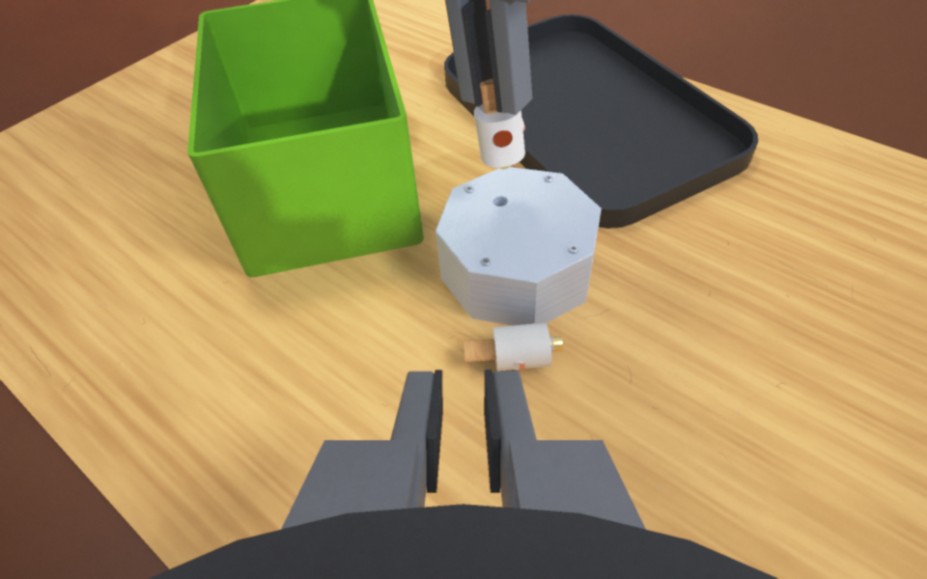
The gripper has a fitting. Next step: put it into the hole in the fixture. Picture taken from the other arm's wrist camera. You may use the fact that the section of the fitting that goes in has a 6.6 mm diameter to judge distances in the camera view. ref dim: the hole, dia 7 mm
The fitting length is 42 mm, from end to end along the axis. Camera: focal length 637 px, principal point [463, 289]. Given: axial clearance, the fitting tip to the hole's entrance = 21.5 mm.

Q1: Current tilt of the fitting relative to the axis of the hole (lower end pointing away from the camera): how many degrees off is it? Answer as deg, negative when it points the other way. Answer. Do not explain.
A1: 0.6
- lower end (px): [504, 164]
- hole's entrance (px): [500, 200]
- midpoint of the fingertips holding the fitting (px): [496, 101]
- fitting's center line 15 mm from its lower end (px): [500, 137]
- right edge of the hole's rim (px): [507, 200]
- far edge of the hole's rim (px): [499, 195]
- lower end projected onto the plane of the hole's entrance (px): [504, 201]
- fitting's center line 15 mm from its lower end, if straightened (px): [504, 136]
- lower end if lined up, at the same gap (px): [499, 164]
